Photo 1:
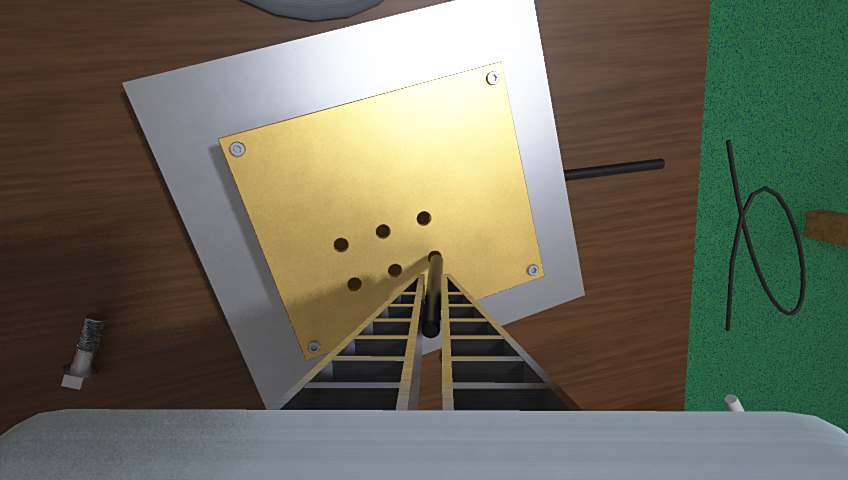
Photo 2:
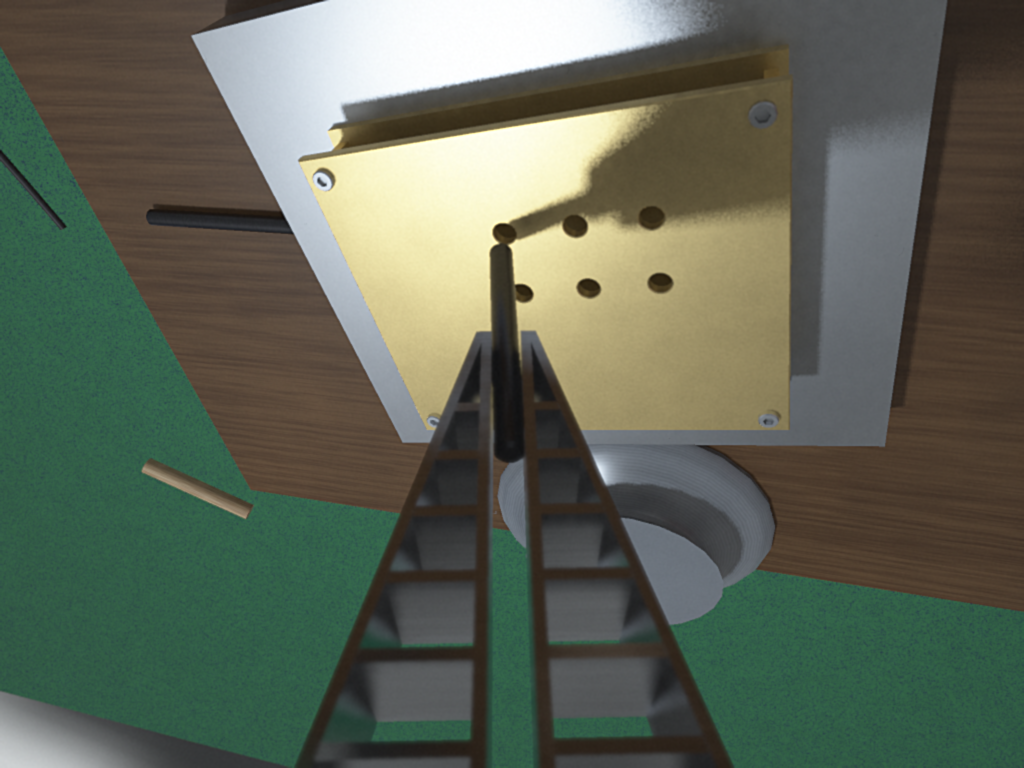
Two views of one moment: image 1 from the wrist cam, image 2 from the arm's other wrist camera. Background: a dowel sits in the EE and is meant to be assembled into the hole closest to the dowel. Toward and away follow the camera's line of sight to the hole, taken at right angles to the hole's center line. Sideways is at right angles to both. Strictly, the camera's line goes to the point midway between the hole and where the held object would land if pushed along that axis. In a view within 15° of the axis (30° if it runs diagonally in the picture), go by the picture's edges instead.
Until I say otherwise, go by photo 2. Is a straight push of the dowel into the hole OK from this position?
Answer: No. Swing the dowel's tail end 14.3° to the left and 7.3° further from the camera, pivoting on its tip. Move the dowel 1.0 mm to the left. Then guide it straight in.
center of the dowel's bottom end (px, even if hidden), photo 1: (436, 260)
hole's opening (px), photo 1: (434, 257)
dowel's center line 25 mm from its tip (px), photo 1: (434, 281)
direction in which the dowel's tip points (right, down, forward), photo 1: [0.04, -0.28, 0.96]
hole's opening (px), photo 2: (504, 234)
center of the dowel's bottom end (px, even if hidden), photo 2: (500, 251)
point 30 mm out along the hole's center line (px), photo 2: (470, 307)
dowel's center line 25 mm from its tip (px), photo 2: (503, 314)
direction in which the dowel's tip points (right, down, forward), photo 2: [-0.04, -0.68, 0.73]
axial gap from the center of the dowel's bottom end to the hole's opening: 6.7 mm
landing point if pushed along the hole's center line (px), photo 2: (507, 236)
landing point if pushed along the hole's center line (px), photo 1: (432, 256)
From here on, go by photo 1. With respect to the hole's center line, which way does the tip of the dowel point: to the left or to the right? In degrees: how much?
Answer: 16.0° right
